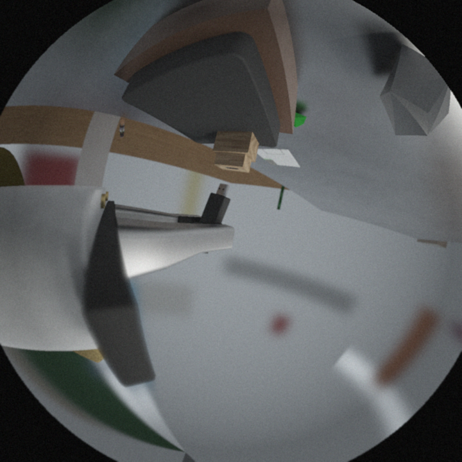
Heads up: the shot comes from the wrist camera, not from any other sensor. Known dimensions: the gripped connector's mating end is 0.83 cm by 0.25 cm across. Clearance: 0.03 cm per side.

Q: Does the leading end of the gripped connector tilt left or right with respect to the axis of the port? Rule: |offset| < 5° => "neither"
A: right
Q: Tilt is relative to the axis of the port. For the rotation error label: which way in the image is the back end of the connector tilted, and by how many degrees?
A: Left, 10°
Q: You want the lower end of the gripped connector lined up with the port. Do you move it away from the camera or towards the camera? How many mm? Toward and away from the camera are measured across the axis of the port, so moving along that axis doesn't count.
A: Unclear from this view: probably between 6 mm towards and 7 mm away. A closer look or another angle would help.
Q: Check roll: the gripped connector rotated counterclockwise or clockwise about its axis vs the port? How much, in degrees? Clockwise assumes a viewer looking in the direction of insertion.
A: Hard to tell from this view: somewhere between 13° counterclockwise and 46° counterclockwise. I'd look again from closer, or from another side.
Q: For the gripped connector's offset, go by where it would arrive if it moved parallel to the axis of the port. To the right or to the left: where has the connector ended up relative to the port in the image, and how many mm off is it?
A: To the left, 2 mm
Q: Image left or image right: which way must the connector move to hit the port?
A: Image right
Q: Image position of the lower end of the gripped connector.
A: (225, 184)
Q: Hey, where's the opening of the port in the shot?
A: (231, 168)
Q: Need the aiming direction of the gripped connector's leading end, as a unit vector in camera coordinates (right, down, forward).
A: [0.37, -0.92, -0.10]
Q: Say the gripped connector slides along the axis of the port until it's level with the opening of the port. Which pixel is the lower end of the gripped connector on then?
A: (229, 166)
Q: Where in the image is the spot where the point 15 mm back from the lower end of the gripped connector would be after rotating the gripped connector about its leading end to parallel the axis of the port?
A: (219, 209)
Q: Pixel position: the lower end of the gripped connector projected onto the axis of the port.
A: (228, 185)
